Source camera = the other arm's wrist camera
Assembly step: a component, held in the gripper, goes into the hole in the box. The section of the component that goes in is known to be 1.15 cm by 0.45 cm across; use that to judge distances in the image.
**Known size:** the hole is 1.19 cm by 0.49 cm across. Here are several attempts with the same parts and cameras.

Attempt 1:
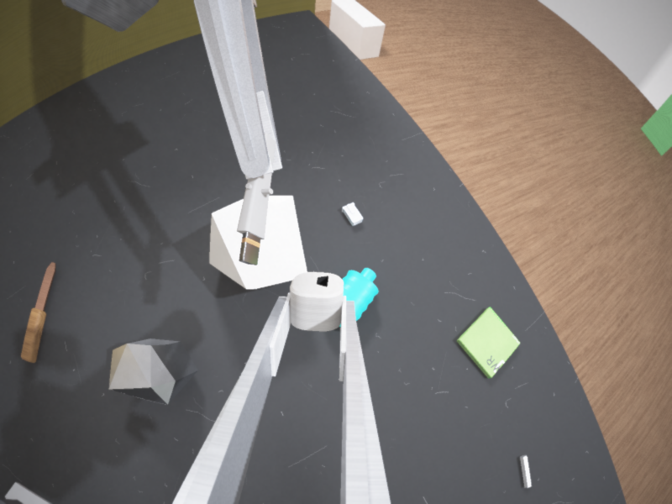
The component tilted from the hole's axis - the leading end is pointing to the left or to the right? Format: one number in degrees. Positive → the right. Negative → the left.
-7
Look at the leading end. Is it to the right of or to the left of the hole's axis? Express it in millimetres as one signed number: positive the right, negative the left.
-32.9
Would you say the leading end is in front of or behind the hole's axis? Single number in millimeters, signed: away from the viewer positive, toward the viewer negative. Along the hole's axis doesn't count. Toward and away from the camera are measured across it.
10.7
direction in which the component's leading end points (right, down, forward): [-0.09, 0.97, -0.21]
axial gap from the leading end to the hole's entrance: 4.1 mm

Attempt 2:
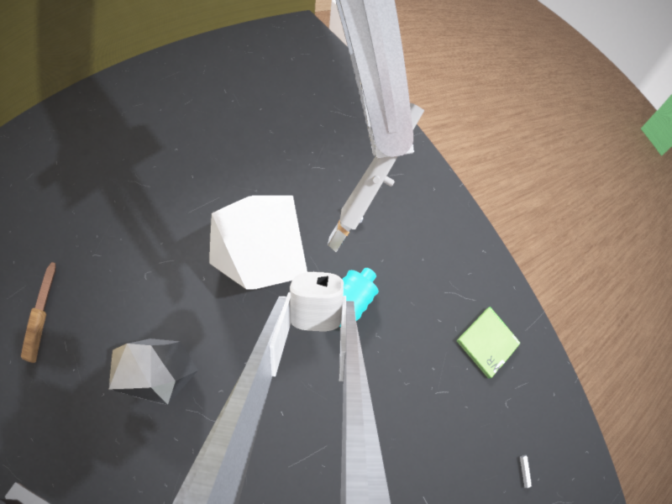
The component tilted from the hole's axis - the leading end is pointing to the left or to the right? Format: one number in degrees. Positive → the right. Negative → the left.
-25
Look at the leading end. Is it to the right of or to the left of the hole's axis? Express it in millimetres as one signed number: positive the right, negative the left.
3.7
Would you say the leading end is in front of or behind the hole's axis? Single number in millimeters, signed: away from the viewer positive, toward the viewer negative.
-0.1
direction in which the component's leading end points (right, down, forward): [-0.47, 0.76, 0.44]
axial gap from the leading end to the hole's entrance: 16.8 mm

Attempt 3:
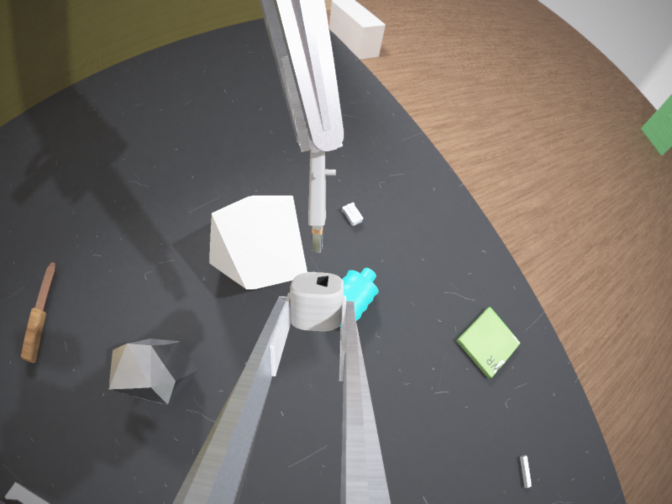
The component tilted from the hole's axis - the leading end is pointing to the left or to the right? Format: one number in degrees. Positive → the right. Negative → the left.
2
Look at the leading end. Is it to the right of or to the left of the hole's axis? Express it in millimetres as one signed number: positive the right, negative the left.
-2.8
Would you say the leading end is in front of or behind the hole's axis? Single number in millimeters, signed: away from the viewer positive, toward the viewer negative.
10.0
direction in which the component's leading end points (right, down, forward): [-0.02, 0.94, 0.35]
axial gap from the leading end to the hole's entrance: 11.0 mm

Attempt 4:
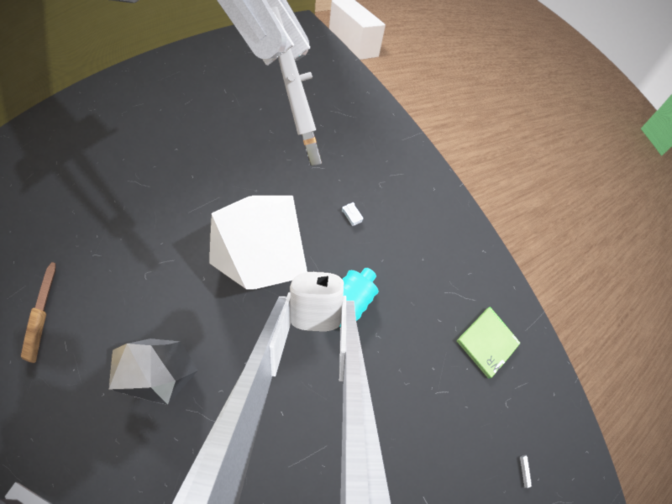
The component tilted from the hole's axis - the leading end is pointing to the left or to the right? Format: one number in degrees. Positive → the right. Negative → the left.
18
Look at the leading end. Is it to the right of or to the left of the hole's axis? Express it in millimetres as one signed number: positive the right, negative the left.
-4.4
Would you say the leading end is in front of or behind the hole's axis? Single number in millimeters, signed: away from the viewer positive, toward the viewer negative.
0.2
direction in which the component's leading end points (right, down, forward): [0.25, 0.89, 0.38]
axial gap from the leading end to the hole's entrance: 48.9 mm

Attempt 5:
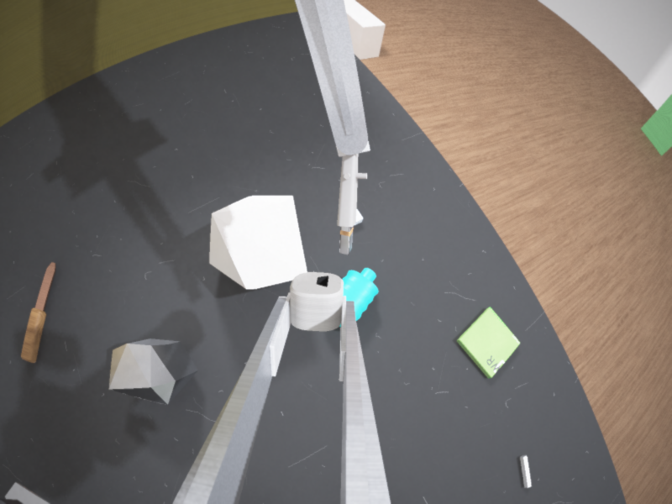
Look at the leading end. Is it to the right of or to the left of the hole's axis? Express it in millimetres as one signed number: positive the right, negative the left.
9.3
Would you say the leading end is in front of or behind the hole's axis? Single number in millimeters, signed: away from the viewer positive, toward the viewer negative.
11.3
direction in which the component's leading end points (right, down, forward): [-0.05, 0.96, 0.28]
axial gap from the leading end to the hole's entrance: 10.0 mm

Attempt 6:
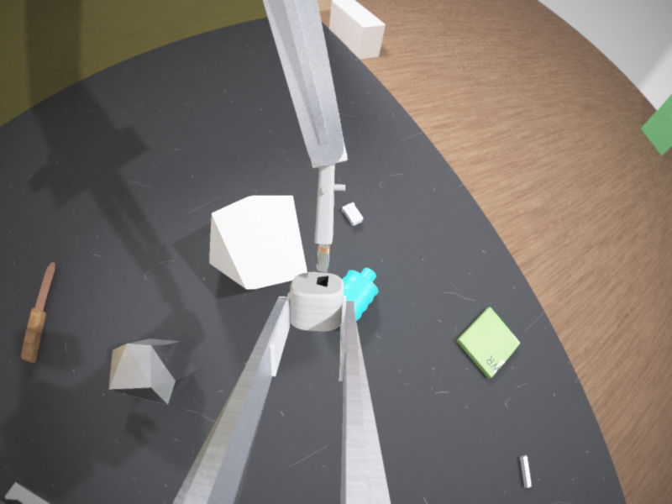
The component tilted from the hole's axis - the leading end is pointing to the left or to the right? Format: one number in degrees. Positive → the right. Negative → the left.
0
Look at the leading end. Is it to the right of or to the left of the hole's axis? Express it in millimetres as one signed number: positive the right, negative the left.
0.0
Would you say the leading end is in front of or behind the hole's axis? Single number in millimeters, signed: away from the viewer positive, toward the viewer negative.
0.0
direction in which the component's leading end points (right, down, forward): [-0.05, 0.94, 0.33]
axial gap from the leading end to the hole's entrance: 6.2 mm

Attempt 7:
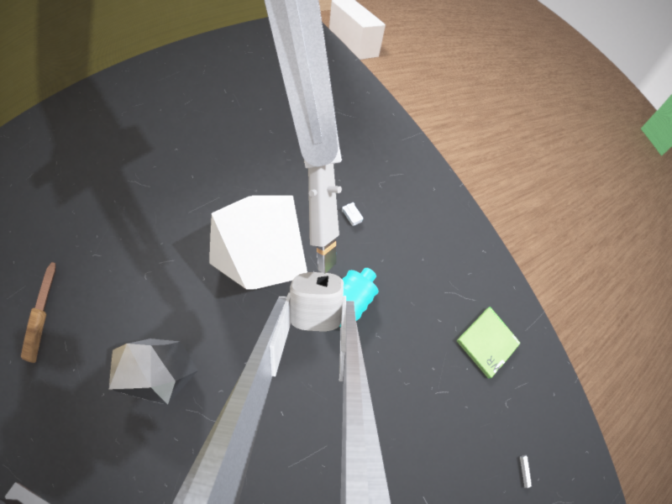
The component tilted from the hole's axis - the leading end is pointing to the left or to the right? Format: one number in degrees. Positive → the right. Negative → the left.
5
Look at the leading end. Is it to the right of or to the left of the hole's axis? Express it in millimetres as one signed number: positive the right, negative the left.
1.4
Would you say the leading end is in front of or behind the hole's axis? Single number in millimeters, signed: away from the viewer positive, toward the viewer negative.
0.9
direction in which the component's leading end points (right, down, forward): [0.04, 0.92, 0.38]
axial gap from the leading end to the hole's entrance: 5.8 mm

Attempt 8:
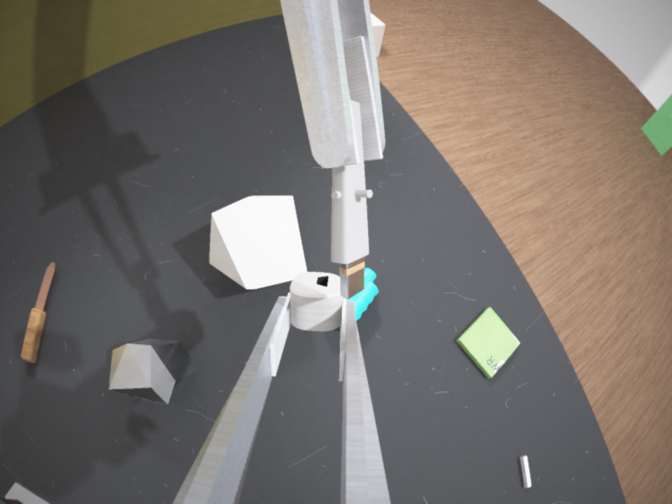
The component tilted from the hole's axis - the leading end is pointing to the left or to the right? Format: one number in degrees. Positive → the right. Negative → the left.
4
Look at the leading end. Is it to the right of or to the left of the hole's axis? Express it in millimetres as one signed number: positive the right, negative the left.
11.1
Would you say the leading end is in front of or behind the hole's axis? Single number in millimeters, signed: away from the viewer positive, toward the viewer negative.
-27.9
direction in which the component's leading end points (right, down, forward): [0.03, 0.97, 0.24]
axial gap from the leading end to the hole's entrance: 8.3 mm
